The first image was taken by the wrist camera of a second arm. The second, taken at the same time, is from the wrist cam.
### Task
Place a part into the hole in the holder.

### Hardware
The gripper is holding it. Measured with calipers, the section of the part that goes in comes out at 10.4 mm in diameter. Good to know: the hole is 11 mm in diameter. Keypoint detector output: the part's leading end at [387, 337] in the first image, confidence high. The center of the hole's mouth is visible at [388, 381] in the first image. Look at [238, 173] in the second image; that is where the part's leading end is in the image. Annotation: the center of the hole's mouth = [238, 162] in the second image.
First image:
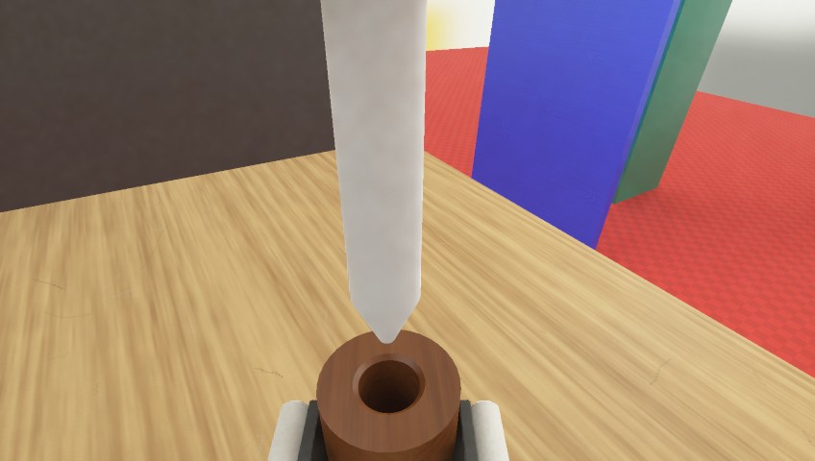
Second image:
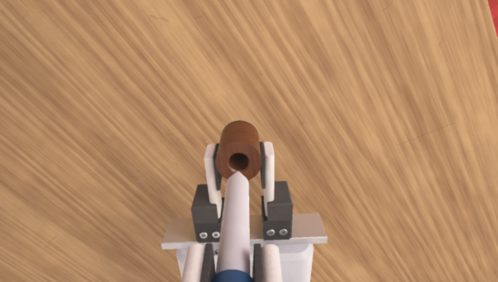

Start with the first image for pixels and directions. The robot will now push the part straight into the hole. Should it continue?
Yes. It's lined up and straight, so push it straight in.

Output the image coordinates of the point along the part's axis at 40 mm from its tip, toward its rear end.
[377, 79]

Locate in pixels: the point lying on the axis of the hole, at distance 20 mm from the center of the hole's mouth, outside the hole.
[385, 296]

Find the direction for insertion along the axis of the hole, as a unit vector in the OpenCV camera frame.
[0.00, 0.84, 0.55]

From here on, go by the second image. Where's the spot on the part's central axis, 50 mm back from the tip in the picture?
[234, 253]

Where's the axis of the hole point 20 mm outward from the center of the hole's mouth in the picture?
[237, 183]

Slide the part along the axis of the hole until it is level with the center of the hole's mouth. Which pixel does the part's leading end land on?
[238, 162]

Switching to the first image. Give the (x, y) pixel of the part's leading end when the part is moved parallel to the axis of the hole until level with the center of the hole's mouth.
[388, 381]
